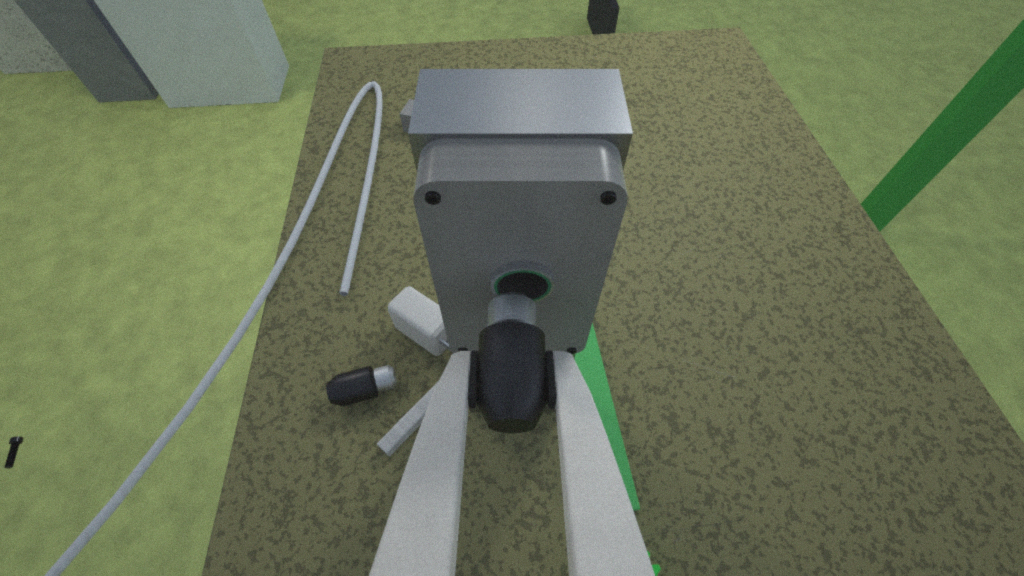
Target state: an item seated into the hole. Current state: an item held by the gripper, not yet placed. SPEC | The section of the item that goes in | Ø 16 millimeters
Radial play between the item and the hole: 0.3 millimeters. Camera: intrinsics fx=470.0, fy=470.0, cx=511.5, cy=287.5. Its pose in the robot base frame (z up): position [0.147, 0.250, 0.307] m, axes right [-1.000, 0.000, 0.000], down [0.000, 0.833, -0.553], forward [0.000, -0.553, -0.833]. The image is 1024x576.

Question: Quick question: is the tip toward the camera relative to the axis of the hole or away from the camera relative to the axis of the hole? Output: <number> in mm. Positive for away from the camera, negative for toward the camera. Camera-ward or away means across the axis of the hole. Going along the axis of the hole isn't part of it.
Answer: 8.3
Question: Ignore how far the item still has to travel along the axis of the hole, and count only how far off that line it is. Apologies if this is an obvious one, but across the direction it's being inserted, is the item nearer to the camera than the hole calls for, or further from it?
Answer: further
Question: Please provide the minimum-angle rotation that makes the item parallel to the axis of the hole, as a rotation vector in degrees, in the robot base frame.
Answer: [0, 0, 0]
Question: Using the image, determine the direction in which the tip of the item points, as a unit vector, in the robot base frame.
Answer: [0.00, -1.00, 0.00]
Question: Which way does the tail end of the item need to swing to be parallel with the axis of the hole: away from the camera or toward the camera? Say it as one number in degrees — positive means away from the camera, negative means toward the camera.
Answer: 0
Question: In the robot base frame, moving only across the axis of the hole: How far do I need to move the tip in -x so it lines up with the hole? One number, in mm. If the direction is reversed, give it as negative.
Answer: 3.4
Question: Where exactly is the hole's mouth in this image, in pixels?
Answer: [522, 287]
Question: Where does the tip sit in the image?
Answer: [512, 301]
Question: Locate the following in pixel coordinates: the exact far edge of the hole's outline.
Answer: [522, 300]
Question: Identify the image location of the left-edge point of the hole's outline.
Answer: [497, 287]
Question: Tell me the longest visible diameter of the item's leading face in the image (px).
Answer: 33 px
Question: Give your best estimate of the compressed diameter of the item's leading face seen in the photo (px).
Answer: 17 px
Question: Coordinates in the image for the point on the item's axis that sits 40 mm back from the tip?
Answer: [512, 416]
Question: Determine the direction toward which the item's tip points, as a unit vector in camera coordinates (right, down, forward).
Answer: [0.00, -0.83, 0.55]
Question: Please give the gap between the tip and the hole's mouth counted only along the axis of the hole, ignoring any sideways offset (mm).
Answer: 0.2 mm
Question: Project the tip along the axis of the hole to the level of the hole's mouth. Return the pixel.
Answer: [512, 300]
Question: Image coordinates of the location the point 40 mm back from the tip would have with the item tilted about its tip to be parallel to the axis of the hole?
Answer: [512, 416]
